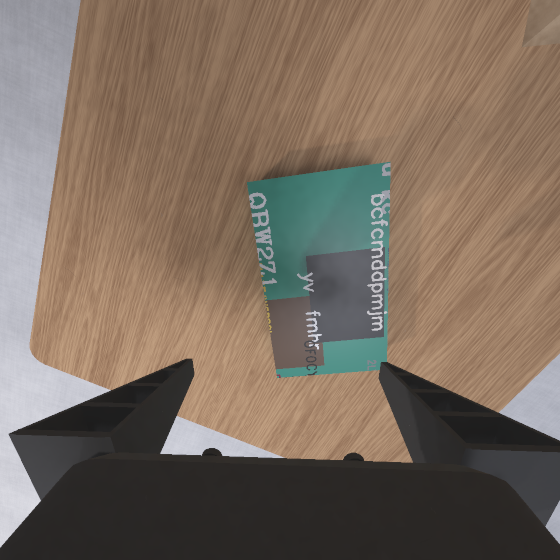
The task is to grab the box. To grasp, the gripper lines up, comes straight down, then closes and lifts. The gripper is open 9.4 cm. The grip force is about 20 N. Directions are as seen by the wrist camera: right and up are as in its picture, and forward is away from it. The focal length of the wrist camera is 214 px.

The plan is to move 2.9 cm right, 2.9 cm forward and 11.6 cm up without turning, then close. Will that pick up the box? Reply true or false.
false

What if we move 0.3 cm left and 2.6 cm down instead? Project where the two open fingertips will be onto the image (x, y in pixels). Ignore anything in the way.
[187, 417] and [373, 422]

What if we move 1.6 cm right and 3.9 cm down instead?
[225, 442] and [412, 448]

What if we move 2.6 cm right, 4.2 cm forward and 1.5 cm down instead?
[254, 363] and [388, 366]
